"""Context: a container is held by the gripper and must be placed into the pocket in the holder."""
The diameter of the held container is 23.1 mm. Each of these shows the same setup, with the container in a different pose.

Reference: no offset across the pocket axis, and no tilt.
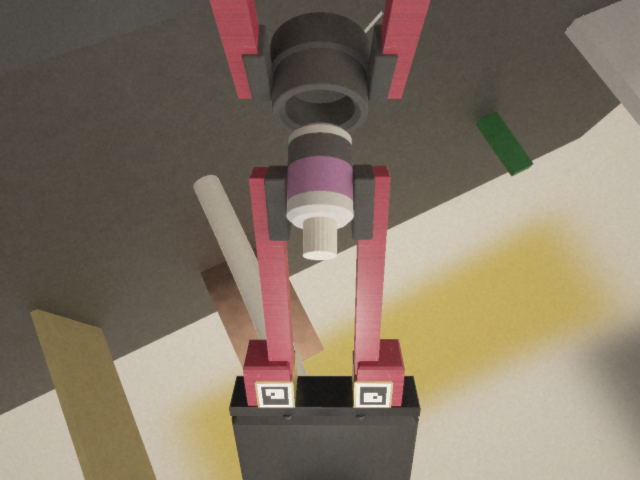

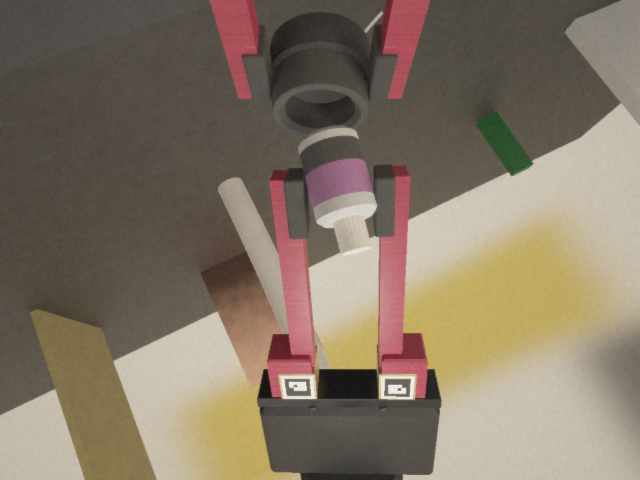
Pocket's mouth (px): (319, 114)
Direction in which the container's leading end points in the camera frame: [-0.24, -0.96, 0.17]
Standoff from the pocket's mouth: 6 mm

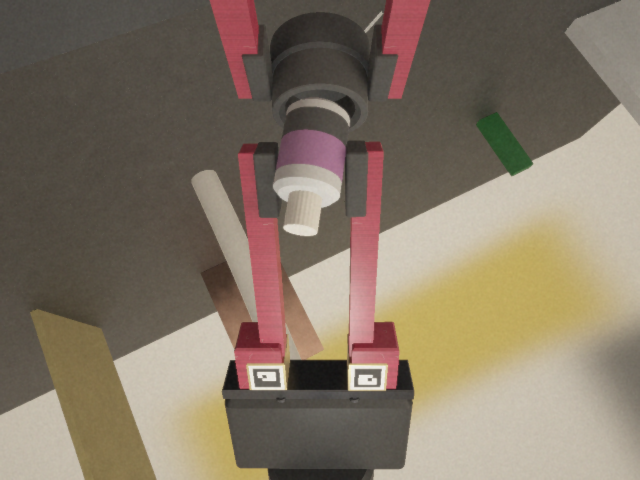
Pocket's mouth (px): (319, 114)
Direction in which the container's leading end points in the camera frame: [0.14, -0.95, 0.29]
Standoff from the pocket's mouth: 2 mm

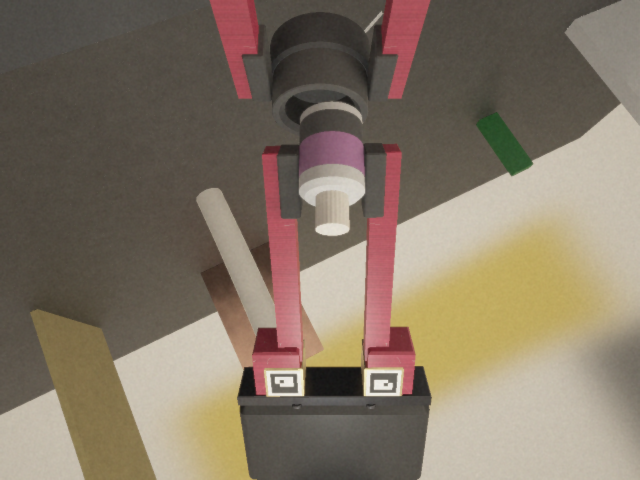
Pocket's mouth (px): (319, 114)
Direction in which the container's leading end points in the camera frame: [0.00, -0.94, 0.34]
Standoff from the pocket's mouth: 1 mm
